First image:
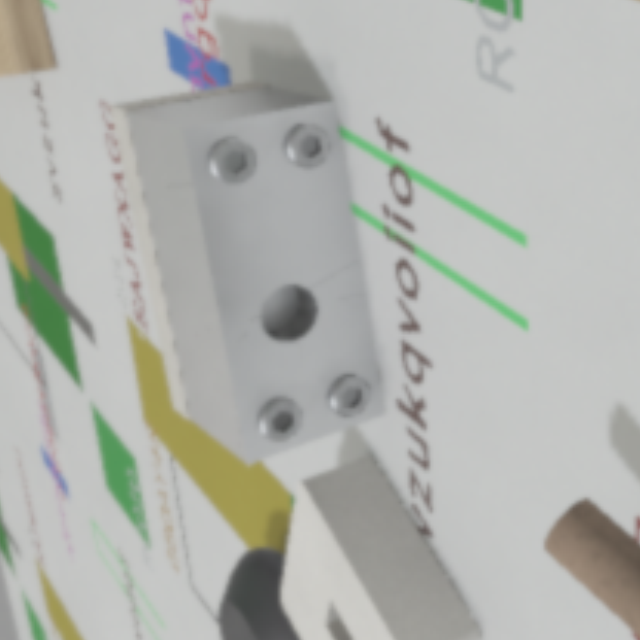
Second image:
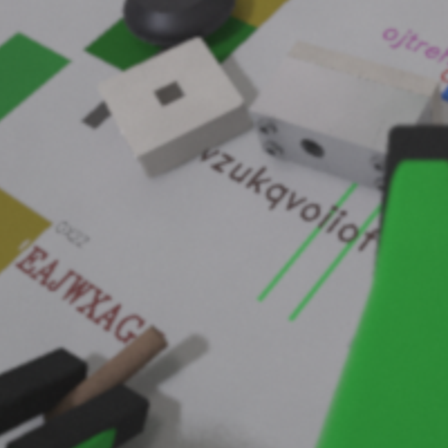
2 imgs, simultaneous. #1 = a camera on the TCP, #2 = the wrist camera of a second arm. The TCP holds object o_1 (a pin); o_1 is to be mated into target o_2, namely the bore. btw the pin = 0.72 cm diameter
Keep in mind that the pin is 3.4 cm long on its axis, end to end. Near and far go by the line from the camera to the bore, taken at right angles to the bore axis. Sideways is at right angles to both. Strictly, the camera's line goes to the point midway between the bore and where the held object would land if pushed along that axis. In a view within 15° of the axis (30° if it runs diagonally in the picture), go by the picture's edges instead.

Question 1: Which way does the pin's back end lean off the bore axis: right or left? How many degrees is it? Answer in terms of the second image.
18° left
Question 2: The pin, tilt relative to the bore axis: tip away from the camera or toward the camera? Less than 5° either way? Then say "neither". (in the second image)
toward
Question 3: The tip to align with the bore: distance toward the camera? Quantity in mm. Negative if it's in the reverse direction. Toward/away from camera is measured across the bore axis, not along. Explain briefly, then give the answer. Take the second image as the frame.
The second image: tip at (160, 335), bore at (312, 148)
The first image: tip at (567, 525), bore at (289, 313)
Let g be the gap along the axis, d the offset away from the second image's camera, and s the offset to the right in the second image
s ≈ -7.2 mm
In the second image it looks 62.5 mm out along the axis: 0.88 g + 0.48 d + 0.01 s = 62.5
In the first image it looks 36.3 mm out along the axis: 0.45 g + 0.86 d - 0.23 s = 36.3
Solving: g = 68.8 mm, d = 4.3 mm
Answer: +4.3
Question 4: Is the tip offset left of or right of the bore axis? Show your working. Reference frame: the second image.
Tip at (160, 335), bore at (312, 148)
Gap along the axis ≈ 68.9 mm
Pushed straight in, it lands at (289, 141)
Its miss has a component of 23.6 px left
Scale that way ≈ 3.26 px/mm
Offset = 23.6 / 3.26 = 7.2 mm
Answer: left
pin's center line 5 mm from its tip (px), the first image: (600, 554)
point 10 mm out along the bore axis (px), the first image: (318, 329)
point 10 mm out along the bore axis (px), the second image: (296, 173)
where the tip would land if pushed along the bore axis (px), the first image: (301, 365)
